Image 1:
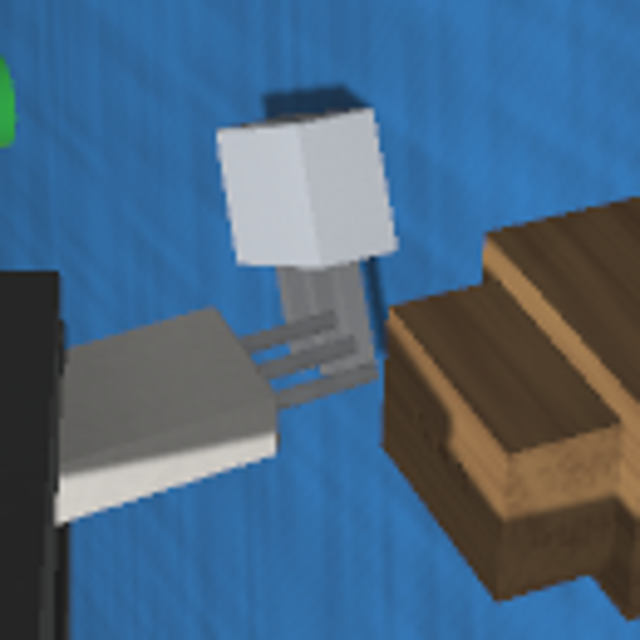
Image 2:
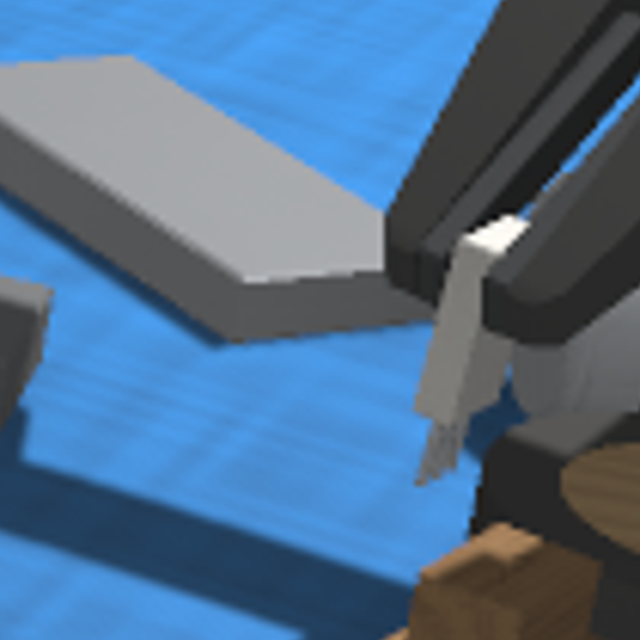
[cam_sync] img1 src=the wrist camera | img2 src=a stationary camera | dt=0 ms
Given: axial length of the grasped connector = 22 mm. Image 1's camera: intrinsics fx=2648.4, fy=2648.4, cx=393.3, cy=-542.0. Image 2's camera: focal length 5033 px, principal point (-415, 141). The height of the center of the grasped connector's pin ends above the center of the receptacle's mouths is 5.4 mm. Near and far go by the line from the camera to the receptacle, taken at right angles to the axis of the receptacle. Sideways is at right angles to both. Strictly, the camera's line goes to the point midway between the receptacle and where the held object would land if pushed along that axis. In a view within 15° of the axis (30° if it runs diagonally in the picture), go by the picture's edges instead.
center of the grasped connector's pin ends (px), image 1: (354, 344)
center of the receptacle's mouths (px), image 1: (440, 449)
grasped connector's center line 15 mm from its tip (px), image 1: (95, 423)
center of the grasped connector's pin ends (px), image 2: (435, 476)
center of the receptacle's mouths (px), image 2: (511, 567)
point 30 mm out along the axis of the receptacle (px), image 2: (585, 224)
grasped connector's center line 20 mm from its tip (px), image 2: (496, 254)
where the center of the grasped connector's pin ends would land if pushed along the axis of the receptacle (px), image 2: (422, 536)
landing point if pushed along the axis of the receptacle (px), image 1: (441, 322)
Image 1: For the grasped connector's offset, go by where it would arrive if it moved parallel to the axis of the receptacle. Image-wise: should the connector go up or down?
Down
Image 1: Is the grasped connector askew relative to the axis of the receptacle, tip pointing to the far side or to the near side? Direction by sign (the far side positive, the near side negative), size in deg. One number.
-2
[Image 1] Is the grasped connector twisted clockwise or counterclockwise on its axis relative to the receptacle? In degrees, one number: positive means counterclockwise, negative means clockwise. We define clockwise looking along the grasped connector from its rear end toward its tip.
0
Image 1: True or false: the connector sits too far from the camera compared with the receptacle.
False
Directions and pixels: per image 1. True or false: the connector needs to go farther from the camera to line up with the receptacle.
True
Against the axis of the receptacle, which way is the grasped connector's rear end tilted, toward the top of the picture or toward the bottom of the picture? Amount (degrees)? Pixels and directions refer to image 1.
down, 3 deg
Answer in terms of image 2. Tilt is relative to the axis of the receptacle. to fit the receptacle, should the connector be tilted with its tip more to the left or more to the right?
right
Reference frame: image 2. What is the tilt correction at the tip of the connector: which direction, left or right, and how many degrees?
Right, 3°
